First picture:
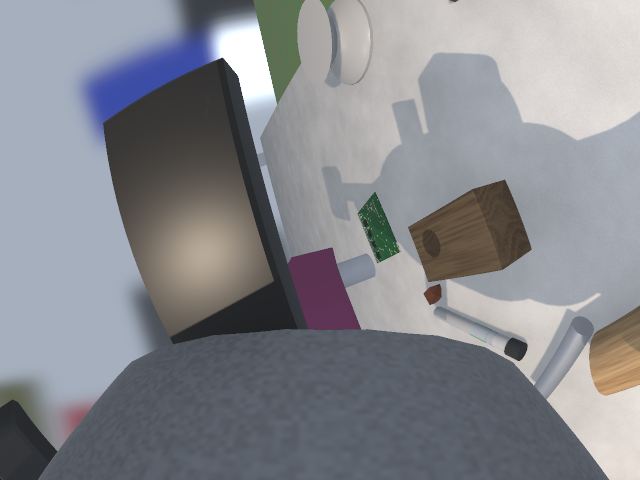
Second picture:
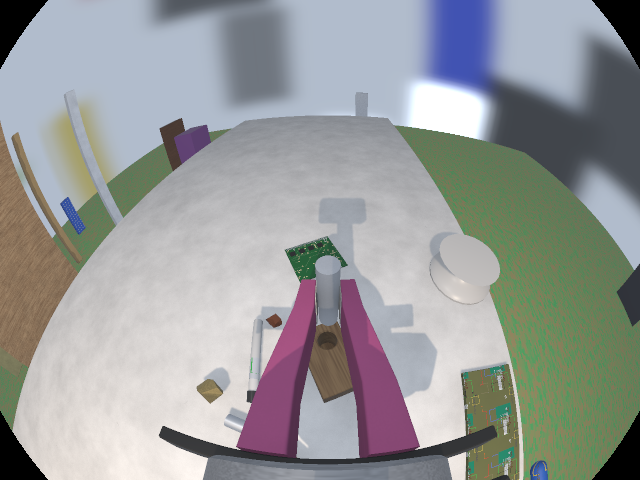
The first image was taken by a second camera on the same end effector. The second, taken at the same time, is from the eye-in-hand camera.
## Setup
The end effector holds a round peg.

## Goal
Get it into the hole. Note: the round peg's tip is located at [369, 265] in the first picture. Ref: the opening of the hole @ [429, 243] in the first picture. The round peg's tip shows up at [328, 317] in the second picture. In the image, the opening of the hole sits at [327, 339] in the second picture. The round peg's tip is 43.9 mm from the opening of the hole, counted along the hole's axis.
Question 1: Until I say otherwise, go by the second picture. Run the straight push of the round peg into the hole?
Yes. It's lined up and straight, so slide it straight in.
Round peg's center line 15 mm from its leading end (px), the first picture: [345, 274]
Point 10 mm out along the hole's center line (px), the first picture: [417, 248]
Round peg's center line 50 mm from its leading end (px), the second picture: [328, 277]
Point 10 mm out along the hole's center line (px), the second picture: [327, 335]
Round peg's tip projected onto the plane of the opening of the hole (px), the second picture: [328, 339]
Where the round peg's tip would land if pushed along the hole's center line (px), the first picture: [428, 242]
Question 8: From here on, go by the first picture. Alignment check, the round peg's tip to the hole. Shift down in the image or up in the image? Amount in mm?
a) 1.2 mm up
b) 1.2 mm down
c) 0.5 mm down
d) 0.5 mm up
b
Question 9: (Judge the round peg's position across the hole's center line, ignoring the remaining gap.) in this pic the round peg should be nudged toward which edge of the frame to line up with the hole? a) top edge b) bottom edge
b
